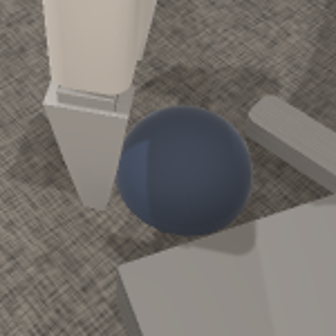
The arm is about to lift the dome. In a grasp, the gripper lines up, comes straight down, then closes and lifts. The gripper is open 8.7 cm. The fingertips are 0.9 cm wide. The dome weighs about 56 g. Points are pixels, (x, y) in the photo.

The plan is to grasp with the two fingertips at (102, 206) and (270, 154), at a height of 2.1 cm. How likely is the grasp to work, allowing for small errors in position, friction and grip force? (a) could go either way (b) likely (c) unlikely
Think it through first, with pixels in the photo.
Way in: clear.
The fingers overlap it by 1.2 cm from their tips.
They meet a corner or a slope.
That's too steep for friction to hold.
Answer: c
